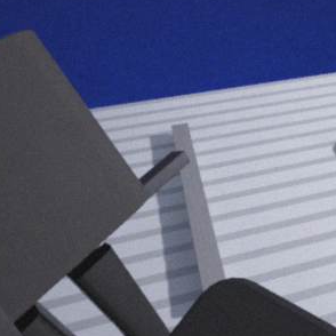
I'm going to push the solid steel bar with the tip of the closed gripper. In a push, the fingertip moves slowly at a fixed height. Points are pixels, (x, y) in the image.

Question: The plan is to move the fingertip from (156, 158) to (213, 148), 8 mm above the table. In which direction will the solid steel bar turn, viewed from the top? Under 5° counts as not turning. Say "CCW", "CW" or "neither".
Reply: CW

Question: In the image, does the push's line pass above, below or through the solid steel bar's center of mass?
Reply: Above it

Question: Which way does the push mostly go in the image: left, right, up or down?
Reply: right
